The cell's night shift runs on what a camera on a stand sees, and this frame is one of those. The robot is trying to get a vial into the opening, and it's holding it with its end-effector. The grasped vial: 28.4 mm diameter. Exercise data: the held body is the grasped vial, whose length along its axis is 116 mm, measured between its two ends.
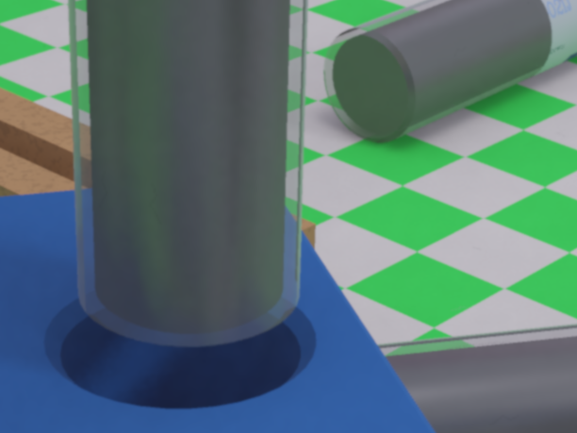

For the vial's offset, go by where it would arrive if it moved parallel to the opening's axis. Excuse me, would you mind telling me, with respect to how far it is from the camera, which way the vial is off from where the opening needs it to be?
Too near the camera
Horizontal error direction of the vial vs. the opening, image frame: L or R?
R
